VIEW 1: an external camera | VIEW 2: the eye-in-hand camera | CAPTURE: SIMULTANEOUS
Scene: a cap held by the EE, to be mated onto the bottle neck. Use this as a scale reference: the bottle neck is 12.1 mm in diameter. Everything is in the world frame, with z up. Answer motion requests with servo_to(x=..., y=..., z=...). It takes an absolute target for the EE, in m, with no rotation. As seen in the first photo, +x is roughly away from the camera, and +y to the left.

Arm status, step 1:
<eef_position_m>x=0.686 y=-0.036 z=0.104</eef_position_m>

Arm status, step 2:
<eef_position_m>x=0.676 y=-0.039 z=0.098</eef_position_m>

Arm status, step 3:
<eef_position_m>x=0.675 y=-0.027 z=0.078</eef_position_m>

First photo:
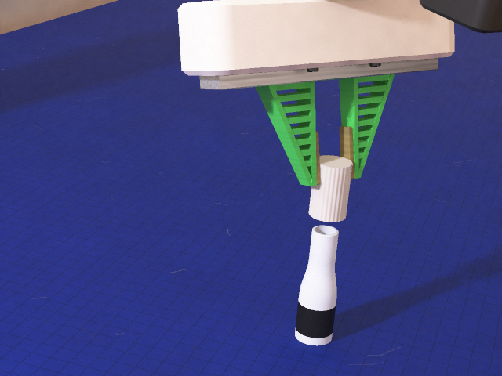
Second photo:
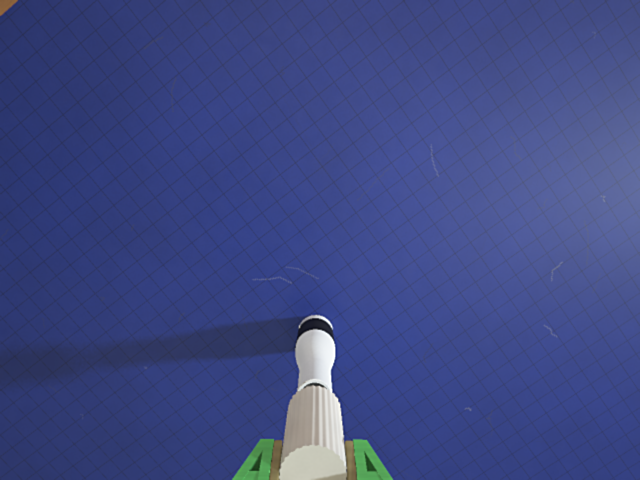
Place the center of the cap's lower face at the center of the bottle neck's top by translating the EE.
servo_to(x=0.675, y=-0.027, z=0.070)
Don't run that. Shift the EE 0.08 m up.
servo_to(x=0.675, y=-0.027, z=0.158)
